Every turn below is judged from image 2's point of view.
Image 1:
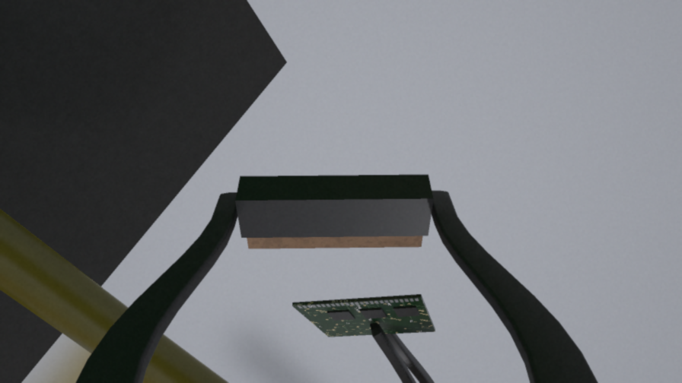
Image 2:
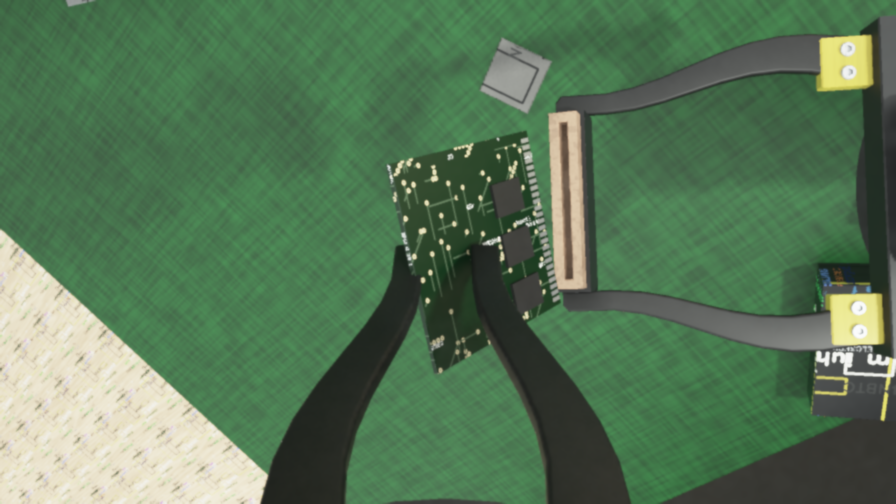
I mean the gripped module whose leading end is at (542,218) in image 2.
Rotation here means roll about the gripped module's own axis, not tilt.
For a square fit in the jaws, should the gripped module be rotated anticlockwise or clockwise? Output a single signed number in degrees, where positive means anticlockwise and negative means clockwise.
-16.5

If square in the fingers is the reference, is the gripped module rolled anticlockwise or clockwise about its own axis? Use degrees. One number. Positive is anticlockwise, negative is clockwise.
16.5
